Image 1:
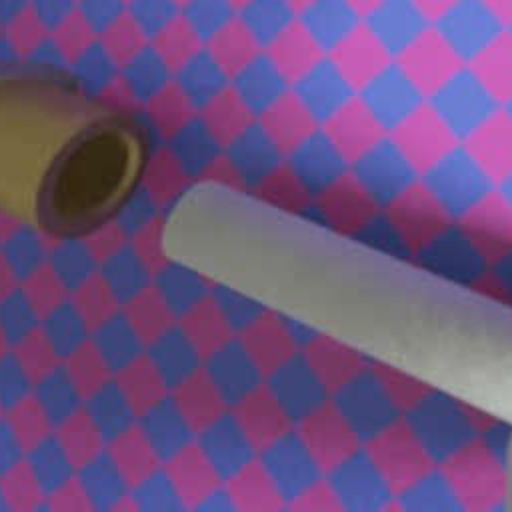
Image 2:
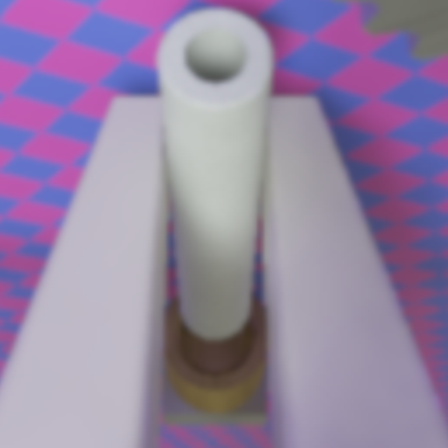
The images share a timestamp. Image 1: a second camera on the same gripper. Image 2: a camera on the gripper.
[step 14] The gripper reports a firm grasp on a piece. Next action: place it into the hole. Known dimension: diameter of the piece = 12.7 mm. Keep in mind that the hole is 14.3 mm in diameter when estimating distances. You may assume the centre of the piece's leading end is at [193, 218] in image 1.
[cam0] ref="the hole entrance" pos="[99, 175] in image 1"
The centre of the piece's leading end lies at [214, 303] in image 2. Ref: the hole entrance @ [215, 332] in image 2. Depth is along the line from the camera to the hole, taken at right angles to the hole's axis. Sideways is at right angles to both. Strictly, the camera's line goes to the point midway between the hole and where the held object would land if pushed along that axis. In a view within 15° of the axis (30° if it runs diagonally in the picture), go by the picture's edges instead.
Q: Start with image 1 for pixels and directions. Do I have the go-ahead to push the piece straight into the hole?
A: Yes. It's lined up and straight, so push it straight in.
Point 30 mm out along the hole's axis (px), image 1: [245, 242]
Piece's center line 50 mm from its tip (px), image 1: [490, 353]
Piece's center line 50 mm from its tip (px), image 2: [215, 197]
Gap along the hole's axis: 20.1 mm
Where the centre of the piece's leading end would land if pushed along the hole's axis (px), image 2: [214, 332]
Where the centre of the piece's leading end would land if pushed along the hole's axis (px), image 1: [98, 175]
